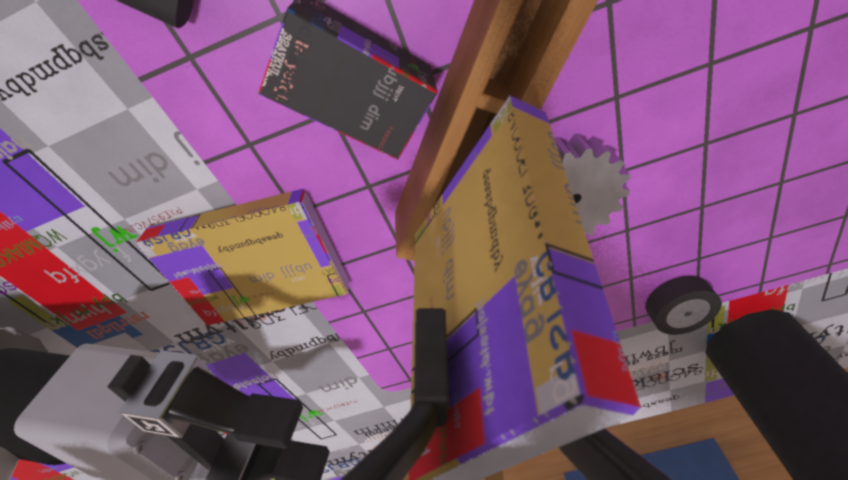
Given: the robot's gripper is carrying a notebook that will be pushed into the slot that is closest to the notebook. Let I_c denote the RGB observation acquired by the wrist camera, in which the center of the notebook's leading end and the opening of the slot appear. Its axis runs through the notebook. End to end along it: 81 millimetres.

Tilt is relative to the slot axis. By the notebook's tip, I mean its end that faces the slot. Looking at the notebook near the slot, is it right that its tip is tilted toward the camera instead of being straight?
Yes

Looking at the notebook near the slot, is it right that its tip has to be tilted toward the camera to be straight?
No

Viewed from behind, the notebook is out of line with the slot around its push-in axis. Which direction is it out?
Clockwise

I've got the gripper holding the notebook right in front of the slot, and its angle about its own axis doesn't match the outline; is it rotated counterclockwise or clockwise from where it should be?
It's rotated 5° clockwise from where it should be.

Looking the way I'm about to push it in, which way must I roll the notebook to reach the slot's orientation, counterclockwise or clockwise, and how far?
Counterclockwise, 5°.

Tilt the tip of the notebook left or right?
Left

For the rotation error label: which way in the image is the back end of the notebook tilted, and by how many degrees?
Left, 7°

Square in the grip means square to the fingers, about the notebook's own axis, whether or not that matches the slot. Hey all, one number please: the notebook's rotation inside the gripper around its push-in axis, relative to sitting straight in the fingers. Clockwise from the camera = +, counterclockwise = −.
26°

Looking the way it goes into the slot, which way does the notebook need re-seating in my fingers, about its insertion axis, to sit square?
Counterclockwise

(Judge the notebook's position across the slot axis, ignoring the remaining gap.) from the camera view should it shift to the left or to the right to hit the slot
to the left

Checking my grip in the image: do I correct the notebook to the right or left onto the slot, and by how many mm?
Left, 4.4 mm

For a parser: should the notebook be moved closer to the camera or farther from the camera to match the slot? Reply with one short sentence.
It should be moved farther from the camera.

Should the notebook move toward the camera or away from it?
away
